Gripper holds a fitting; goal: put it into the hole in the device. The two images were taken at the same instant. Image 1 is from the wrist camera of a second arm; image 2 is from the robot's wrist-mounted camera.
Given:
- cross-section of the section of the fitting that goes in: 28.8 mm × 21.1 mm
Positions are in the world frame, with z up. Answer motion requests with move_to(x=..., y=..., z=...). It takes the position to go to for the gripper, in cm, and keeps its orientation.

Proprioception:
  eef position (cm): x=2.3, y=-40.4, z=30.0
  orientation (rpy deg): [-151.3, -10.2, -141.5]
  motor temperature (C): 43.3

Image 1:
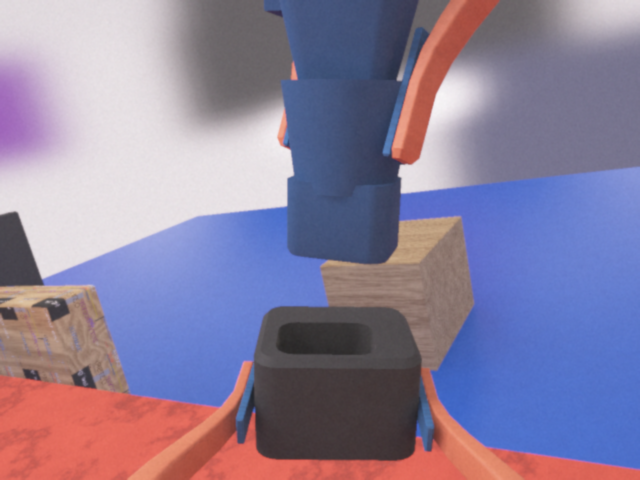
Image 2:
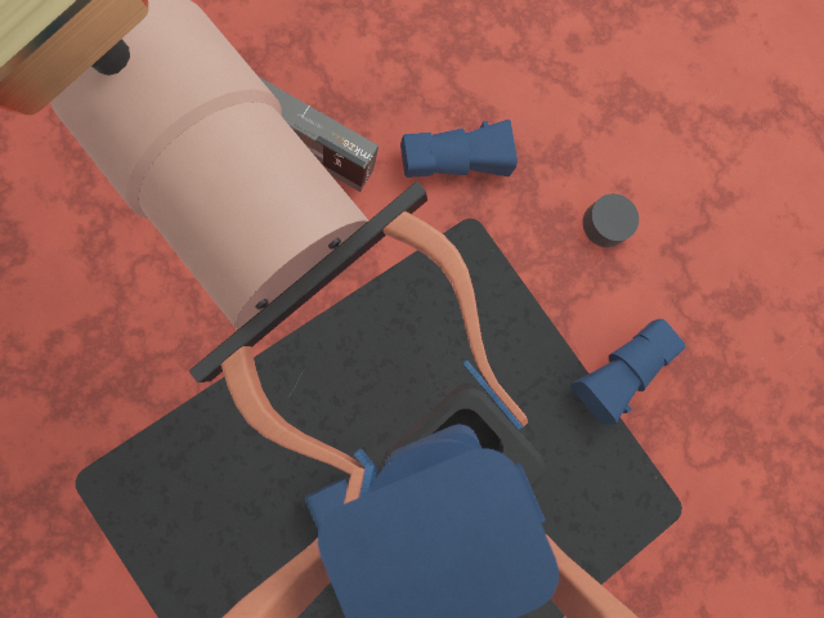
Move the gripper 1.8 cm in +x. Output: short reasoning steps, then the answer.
Now at x=2.3, y=-40.4, z=30.0
Move by x=1.8, y=0.0, z=0.0
x: 2.3 + 1.8 = 4.1
y: -40.4 + 0.0 = -40.4
z: 30.0 + 0.0 = 30.0
Answer: move_to(x=4.1, y=-40.4, z=30.0)
